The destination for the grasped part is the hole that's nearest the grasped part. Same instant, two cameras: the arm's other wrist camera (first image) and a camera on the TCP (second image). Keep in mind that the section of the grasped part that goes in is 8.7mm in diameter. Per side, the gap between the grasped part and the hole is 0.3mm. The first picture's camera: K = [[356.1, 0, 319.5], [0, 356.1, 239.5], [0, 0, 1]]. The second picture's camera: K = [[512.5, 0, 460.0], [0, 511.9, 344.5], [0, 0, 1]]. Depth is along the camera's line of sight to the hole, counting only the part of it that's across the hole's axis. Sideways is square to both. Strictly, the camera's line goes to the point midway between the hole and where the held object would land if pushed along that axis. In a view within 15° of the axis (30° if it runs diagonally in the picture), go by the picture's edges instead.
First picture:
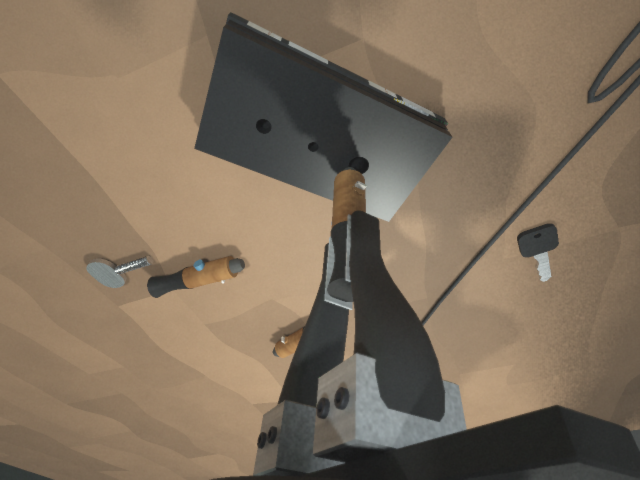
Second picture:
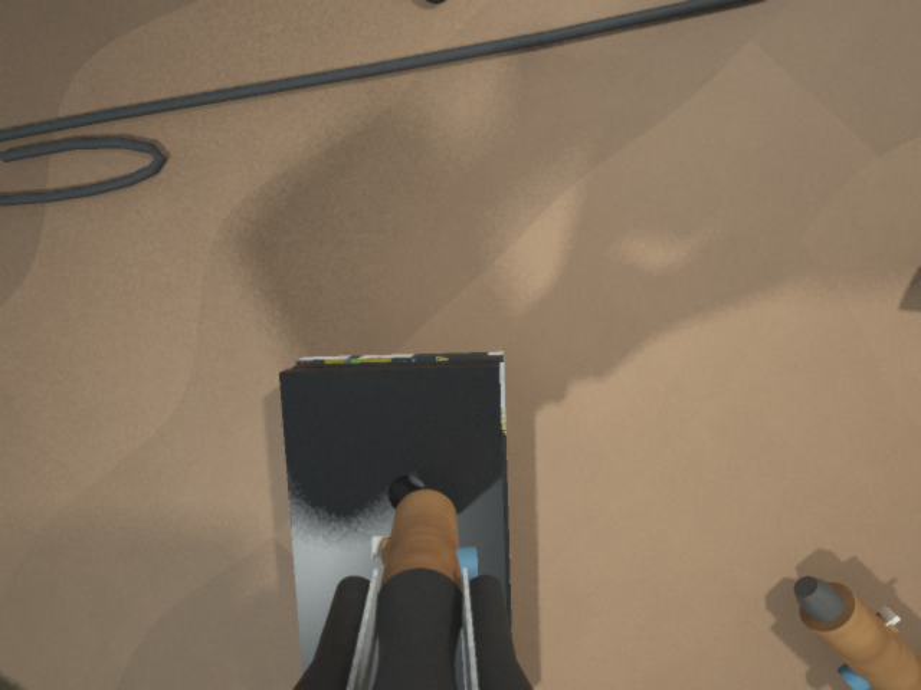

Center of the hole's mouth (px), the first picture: (358, 165)
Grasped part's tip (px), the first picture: (349, 172)
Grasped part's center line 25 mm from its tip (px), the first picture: (349, 209)
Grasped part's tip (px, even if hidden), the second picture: (426, 505)
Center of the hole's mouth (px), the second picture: (407, 494)
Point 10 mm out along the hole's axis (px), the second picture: (398, 513)
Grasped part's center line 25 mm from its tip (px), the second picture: (422, 563)
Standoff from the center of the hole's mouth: 0 mm
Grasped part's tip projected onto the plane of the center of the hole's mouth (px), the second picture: (426, 504)
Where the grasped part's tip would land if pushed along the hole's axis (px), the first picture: (349, 171)

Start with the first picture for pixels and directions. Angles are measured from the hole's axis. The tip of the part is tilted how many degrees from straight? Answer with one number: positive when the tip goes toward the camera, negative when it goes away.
+5°

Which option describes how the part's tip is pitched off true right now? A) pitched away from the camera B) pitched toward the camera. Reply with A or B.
B

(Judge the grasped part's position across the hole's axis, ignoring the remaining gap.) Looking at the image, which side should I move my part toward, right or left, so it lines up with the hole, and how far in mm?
Right, 5 mm

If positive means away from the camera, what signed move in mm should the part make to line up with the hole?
-2 mm

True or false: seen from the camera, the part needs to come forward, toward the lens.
True
